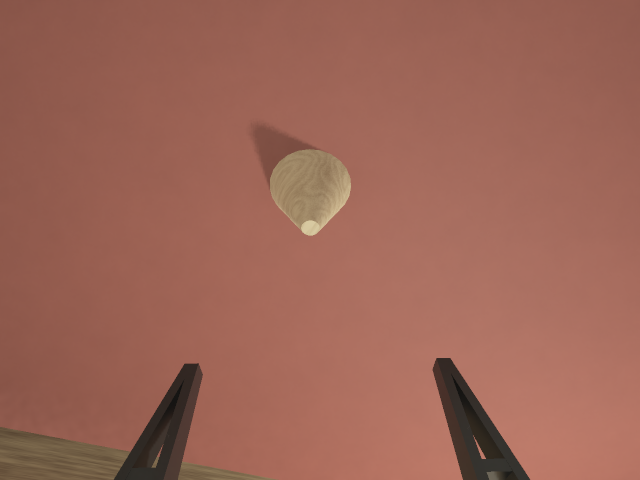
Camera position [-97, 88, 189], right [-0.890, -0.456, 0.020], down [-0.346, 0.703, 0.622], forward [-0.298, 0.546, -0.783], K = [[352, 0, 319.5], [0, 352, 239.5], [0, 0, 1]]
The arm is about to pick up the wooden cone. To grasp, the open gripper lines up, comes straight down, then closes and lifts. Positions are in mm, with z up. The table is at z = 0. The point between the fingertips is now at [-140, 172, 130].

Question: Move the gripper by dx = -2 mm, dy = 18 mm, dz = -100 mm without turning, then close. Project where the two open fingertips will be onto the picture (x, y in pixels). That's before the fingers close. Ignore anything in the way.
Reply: [240, 220] and [367, 218]

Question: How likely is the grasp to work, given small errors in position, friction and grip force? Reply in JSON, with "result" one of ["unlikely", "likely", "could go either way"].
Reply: {"result": "could go either way"}

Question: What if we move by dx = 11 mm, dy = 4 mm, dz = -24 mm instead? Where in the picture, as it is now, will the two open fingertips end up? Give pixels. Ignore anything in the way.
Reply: [183, 304] and [383, 300]

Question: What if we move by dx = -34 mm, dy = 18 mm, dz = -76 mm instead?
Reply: [292, 269] and [425, 266]

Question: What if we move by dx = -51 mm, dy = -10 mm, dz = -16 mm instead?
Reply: [360, 347] and [551, 343]

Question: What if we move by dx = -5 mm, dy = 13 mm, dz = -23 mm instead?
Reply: [220, 332] and [407, 329]

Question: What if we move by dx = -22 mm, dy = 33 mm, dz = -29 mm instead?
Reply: [246, 358] and [407, 355]

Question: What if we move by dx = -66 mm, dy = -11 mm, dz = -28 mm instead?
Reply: [391, 330] and [564, 327]

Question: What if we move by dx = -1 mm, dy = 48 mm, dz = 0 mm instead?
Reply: [169, 434] and [356, 430]
